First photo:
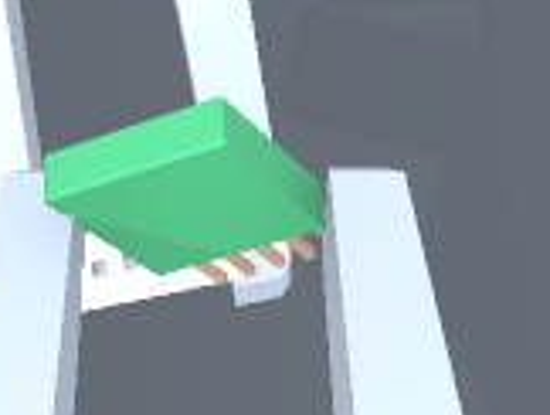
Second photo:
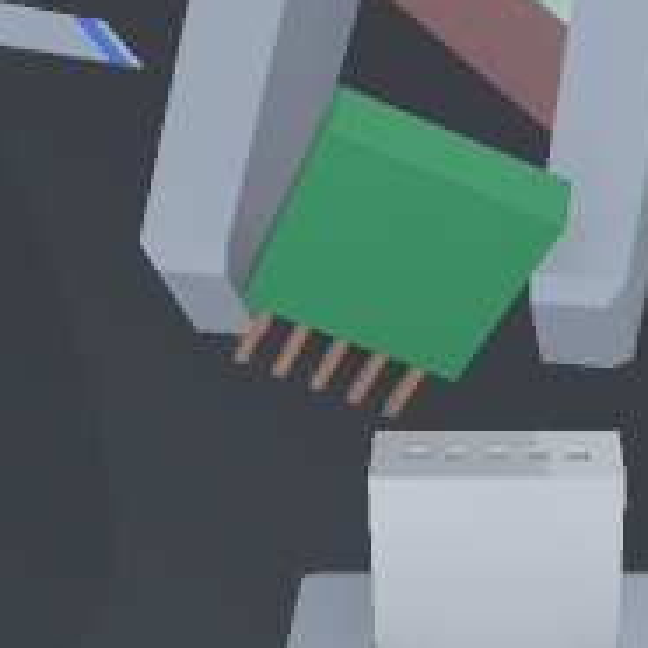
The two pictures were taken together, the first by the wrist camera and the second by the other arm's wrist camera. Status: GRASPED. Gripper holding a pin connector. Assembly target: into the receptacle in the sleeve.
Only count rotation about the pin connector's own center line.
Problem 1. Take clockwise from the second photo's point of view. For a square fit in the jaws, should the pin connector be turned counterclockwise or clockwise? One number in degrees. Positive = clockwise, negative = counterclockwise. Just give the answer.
4

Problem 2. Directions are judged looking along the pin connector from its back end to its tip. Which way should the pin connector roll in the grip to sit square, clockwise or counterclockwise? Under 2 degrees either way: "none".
clockwise

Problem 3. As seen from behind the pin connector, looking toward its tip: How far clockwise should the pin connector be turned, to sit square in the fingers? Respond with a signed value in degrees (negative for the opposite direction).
4

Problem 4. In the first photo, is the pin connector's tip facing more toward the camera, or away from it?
away

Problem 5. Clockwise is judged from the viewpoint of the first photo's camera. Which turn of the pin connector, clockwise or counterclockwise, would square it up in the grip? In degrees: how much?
clockwise, 4 degrees
